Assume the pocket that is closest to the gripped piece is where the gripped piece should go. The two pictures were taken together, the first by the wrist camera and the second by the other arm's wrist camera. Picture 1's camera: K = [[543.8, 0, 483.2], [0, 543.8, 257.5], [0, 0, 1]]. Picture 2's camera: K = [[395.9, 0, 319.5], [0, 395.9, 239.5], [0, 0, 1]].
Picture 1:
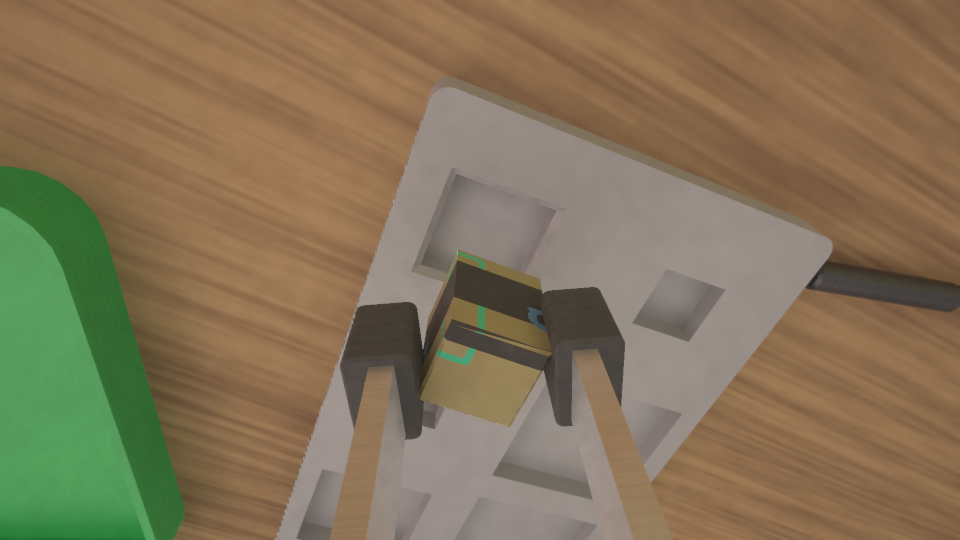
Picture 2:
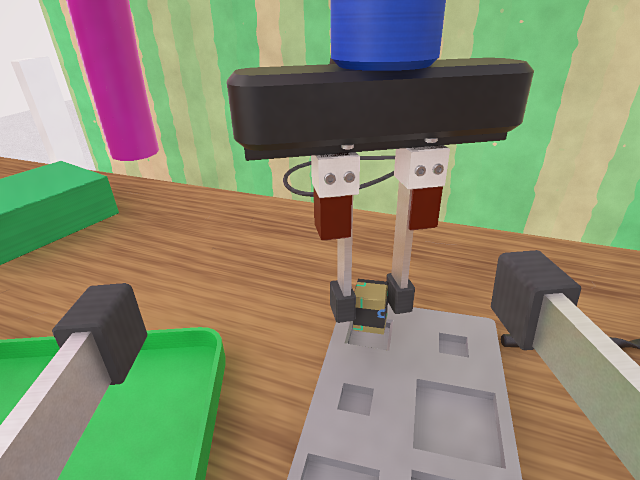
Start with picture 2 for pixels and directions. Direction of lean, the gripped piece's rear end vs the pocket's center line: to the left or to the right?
left
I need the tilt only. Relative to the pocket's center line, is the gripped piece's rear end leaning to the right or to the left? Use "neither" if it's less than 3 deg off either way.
neither
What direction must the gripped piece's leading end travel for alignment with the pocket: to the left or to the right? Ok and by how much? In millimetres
0 mm
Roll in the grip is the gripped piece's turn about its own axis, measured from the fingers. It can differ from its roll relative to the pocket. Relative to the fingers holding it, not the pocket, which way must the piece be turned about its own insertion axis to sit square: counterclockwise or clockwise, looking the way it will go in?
Counterclockwise
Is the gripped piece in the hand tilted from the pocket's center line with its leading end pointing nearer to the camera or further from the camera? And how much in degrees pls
0 deg
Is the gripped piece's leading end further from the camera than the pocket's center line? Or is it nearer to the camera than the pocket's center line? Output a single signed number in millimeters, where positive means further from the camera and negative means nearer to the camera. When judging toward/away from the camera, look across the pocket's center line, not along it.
-6
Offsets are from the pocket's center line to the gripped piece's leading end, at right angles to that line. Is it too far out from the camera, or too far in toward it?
Too far in toward the camera, 6 mm.
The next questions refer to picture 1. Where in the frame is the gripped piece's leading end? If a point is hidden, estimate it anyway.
[482, 297]
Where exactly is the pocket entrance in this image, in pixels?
[487, 241]
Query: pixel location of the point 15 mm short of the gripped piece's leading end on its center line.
[482, 345]
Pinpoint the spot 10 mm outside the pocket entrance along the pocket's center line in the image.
[489, 265]
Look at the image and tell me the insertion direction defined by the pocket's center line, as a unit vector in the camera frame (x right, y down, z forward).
[-0.04, -0.48, 0.88]
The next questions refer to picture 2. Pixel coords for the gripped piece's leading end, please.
[370, 322]
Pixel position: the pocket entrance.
[369, 331]
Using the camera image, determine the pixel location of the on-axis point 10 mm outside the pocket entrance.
[370, 318]
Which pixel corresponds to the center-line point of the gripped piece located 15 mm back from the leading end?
[370, 301]
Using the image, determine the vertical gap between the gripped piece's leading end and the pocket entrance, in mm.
12
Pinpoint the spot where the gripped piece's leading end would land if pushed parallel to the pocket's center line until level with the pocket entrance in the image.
[369, 338]
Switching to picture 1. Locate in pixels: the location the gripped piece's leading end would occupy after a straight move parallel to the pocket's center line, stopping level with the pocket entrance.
[480, 266]
